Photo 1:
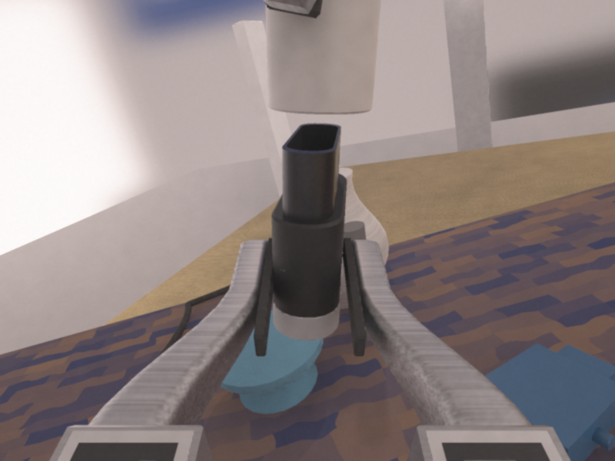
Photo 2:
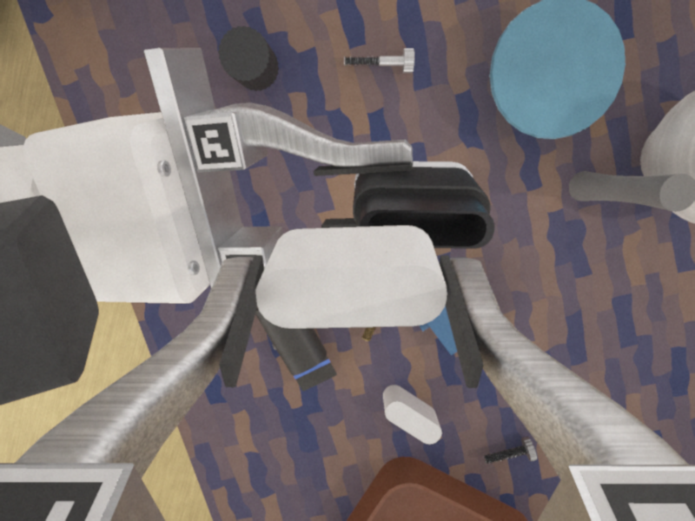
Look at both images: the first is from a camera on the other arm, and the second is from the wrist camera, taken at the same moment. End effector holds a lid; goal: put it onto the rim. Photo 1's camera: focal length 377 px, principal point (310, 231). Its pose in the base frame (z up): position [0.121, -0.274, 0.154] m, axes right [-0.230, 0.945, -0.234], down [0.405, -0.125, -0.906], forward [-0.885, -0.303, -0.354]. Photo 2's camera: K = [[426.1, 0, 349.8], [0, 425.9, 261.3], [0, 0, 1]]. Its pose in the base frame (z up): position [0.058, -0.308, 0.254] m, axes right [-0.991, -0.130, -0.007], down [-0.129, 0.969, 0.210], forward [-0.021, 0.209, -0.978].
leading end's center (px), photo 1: (322, 99)
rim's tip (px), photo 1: (315, 135)
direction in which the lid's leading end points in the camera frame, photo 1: [-0.02, 0.91, 0.41]
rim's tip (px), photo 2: (426, 229)
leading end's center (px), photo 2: (353, 253)
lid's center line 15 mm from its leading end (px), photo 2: (351, 284)
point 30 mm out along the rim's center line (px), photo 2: (444, 287)
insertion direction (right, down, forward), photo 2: [0.04, -0.45, 0.89]
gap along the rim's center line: 9.5 mm
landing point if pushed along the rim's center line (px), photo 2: (354, 238)
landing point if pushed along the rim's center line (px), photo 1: (320, 155)

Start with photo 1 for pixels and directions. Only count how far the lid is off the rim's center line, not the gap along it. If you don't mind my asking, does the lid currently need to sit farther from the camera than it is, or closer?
farther

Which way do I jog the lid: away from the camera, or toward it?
away

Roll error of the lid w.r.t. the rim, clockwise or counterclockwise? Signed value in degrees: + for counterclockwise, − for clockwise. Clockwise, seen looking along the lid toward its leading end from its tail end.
3.0

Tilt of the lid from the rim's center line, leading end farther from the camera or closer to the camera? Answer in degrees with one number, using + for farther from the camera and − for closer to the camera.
-0.3

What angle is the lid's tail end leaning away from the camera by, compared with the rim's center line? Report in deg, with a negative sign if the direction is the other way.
0.3

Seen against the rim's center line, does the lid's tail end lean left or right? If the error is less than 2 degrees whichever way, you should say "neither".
neither

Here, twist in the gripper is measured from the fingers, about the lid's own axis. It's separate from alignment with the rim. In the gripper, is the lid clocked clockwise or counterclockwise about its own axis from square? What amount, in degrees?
2.8 degrees counterclockwise

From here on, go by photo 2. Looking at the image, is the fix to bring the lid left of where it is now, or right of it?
The fix is to bring it right.

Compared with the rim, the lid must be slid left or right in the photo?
Right
